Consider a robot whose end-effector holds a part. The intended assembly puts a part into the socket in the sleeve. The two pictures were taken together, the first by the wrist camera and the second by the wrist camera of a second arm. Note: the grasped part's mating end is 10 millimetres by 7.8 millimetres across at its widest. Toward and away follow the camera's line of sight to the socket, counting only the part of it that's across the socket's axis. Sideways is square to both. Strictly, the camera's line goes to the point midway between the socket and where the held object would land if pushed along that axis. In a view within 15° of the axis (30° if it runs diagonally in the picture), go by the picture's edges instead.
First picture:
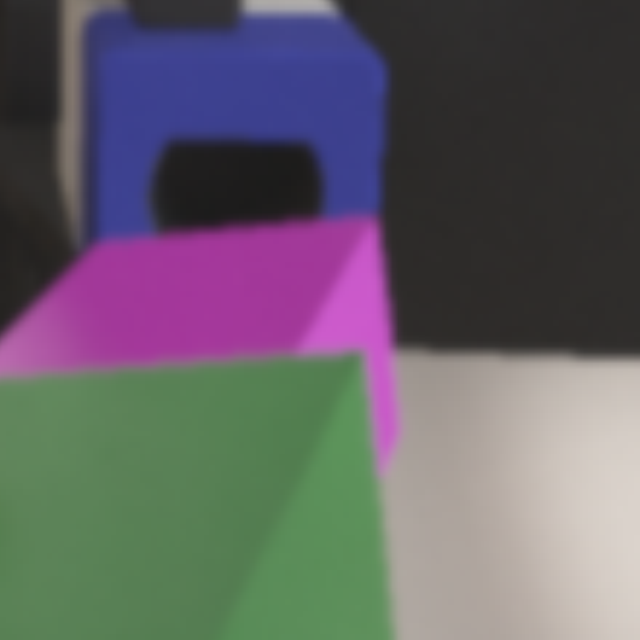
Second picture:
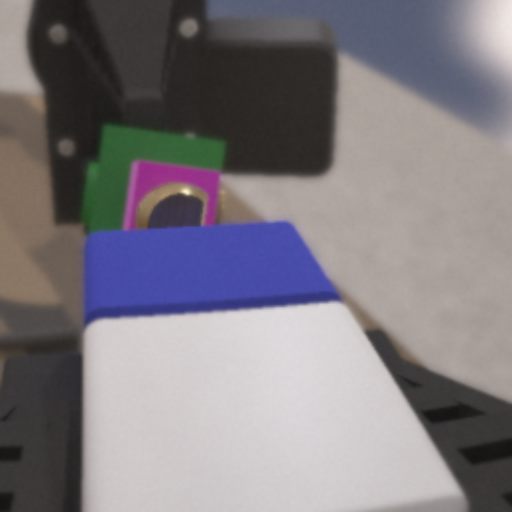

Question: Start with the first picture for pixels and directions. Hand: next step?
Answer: Tilt the part's rear end 16 deg to the right and 10 deg further from the camera, pivoting on its tip. Roll it 11 deg clockwise, as seen from its rear end. Shift the part 1.2 mm to the left and 0.9 mm further from the camera. Then guide it straight in.
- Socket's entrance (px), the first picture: (236, 195)
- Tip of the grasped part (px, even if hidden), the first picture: (294, 269)
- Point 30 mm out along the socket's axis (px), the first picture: (307, 349)
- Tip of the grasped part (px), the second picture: (181, 226)
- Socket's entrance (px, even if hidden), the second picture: (191, 319)
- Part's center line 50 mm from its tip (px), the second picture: (157, 206)
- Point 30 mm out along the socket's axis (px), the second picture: (161, 203)
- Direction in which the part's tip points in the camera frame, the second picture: [-0.02, -0.04, -1.00]
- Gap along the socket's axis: 20.4 mm
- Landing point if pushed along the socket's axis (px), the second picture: (206, 312)
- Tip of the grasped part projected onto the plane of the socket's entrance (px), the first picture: (247, 174)
